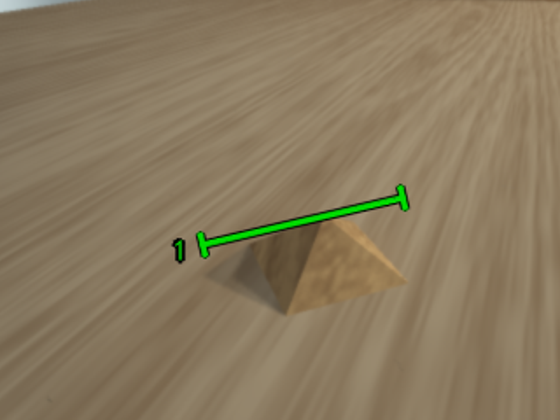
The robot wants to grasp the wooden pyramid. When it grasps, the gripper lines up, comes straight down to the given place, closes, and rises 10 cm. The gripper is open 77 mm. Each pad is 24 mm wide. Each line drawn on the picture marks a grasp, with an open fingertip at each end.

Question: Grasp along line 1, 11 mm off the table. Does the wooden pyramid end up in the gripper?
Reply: No.
